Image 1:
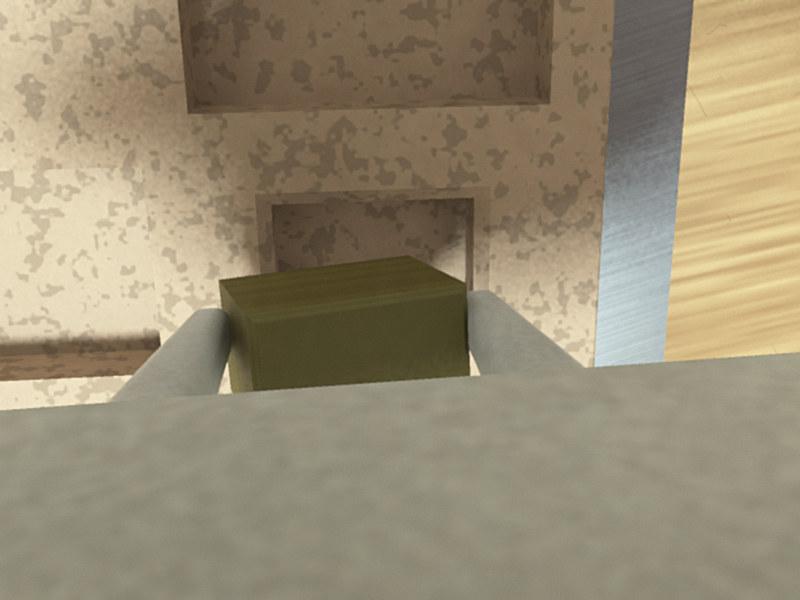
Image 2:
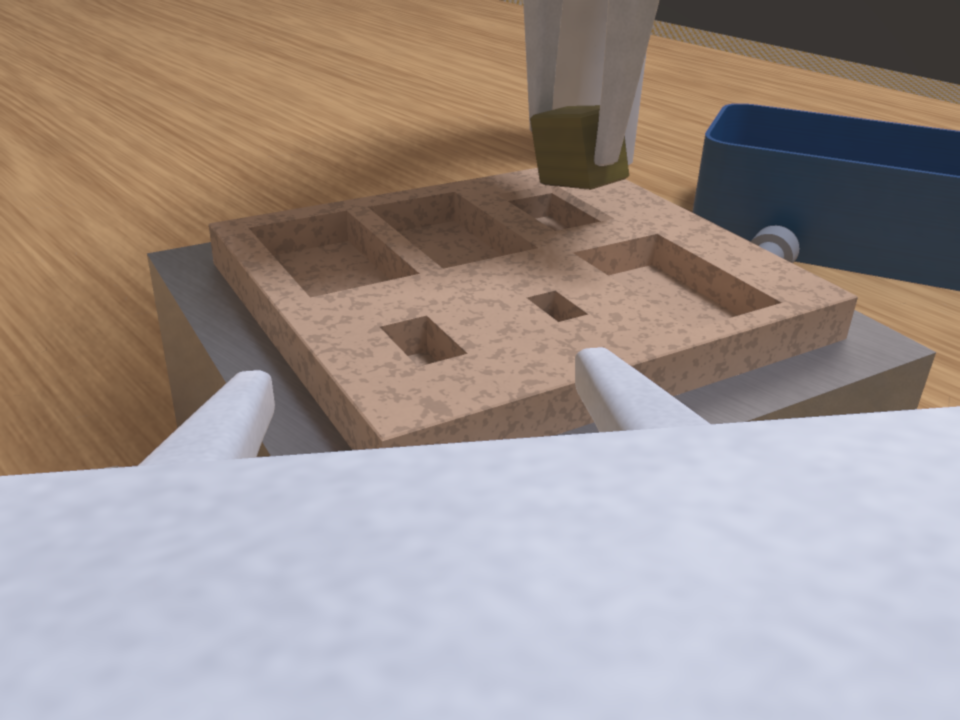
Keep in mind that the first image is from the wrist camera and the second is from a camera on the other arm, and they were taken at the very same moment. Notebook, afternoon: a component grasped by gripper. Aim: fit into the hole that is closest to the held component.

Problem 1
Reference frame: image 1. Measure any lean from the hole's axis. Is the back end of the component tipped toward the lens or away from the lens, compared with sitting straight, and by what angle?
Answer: Toward the lens, 5°
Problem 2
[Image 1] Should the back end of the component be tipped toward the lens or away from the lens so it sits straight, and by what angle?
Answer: Away from the lens, 5°
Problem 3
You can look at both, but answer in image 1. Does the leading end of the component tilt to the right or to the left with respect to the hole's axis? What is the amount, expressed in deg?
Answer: Left, 15°
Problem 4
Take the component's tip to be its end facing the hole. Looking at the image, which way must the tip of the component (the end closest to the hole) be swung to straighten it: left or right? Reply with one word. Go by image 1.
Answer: right
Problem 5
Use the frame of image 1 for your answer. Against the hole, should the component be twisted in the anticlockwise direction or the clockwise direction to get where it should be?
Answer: clockwise
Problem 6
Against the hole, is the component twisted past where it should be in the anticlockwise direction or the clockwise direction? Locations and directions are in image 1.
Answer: anticlockwise
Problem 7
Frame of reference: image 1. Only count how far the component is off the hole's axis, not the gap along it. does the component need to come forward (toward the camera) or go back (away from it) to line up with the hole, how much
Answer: forward, 3.9 mm
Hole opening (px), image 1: (375, 265)
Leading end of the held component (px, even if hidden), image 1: (319, 319)
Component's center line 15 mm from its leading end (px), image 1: (350, 348)
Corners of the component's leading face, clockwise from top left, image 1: (225, 284), (400, 261), (405, 351), (235, 378)
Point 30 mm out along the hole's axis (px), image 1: (390, 341)
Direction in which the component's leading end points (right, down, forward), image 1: [-0.33, -0.21, 0.92]
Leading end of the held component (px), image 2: (583, 182)
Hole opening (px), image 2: (554, 206)
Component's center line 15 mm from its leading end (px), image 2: (576, 132)
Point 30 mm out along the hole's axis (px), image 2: (561, 109)
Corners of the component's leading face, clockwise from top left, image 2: (544, 185), (577, 175), (625, 179), (590, 189)
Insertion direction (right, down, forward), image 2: [-0.03, 0.86, 0.52]
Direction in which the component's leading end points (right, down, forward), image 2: [0.18, 0.92, 0.35]
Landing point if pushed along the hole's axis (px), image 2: (580, 212)
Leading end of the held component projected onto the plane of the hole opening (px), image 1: (319, 296)
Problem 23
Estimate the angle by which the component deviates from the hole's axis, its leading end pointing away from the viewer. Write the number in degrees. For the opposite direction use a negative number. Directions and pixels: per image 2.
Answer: -9
